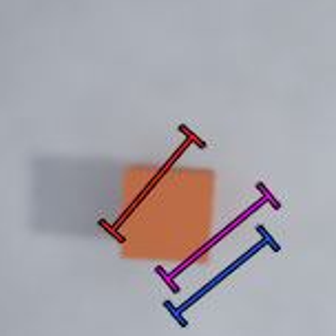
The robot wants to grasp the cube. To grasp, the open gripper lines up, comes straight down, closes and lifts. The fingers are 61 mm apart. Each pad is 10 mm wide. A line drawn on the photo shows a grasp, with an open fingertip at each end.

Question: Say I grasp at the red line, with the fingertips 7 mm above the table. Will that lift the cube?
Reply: No
